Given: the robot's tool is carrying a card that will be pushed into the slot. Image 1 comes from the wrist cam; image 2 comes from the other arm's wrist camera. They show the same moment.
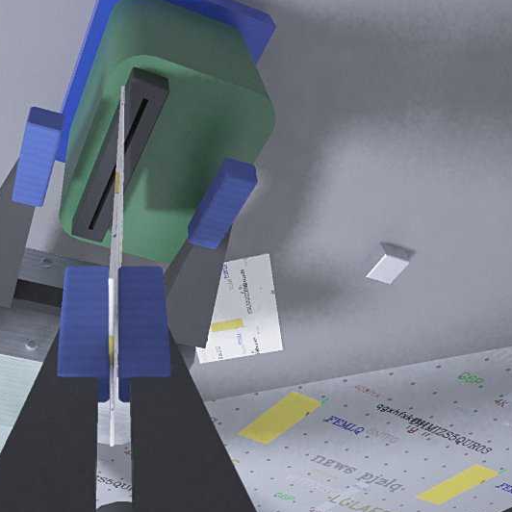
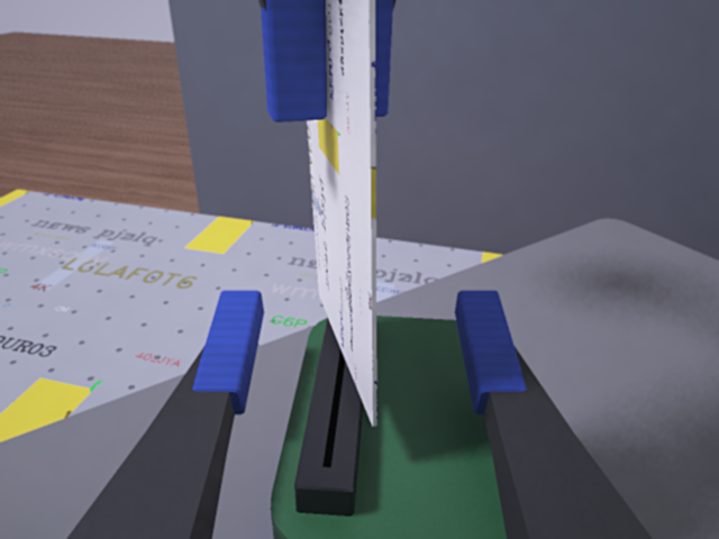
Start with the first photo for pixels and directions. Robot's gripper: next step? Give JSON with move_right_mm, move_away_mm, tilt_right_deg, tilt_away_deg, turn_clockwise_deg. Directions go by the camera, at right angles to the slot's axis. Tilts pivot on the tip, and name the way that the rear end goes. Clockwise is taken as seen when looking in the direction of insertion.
{"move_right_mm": -2.1, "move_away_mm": 4.7, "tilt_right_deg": 2, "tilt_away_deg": 2, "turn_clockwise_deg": 20}
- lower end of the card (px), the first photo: (122, 164)
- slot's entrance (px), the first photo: (115, 169)
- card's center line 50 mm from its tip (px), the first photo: (117, 264)
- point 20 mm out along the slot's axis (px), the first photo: (115, 204)
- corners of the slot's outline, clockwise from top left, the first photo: (142, 99), (148, 101), (93, 229), (88, 227)
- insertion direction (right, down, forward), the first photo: [0.01, -0.65, 0.76]
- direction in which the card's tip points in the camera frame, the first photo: [0.04, -0.62, 0.78]
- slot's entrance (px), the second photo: (339, 376)
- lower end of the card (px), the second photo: (343, 350)
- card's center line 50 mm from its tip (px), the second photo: (335, 160)
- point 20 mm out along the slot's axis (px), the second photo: (339, 311)
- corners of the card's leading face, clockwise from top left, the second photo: (320, 297), (323, 297), (374, 421), (370, 422)
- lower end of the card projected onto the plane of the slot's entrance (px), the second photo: (343, 362)
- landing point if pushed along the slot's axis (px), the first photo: (122, 157)
